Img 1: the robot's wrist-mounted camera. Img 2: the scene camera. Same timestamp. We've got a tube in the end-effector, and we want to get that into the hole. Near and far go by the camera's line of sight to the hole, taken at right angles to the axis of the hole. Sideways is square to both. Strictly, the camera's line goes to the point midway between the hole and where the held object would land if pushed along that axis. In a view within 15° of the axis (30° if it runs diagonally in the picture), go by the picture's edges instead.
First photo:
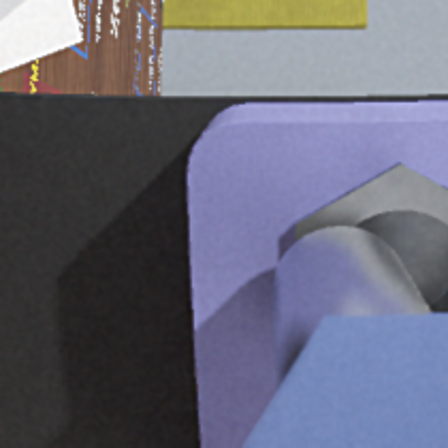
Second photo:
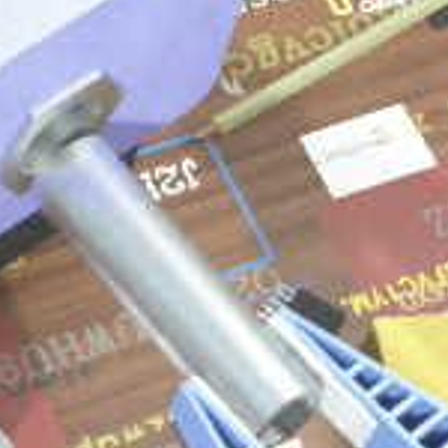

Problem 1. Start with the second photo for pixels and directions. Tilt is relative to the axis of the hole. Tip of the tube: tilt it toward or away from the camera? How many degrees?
Toward, 5°

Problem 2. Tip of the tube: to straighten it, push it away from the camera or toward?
Toward

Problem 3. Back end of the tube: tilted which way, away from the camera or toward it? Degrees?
Toward the camera, 5°

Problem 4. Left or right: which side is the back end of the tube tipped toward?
Left

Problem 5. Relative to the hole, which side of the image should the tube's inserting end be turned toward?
Left

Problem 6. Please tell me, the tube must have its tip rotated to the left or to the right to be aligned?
To the left.

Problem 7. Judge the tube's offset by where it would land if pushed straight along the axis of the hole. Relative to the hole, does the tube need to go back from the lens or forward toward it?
Forward toward the lens, 11.5 mm.

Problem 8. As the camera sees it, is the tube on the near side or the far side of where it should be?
the far side

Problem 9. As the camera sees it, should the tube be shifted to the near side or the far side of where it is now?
the near side

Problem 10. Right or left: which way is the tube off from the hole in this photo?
It's off to the left.

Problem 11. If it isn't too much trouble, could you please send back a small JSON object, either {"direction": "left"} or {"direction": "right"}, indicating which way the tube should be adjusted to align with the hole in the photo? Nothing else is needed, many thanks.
{"direction": "right"}

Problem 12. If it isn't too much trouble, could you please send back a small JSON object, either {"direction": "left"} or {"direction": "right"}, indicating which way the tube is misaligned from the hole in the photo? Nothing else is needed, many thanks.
{"direction": "left"}
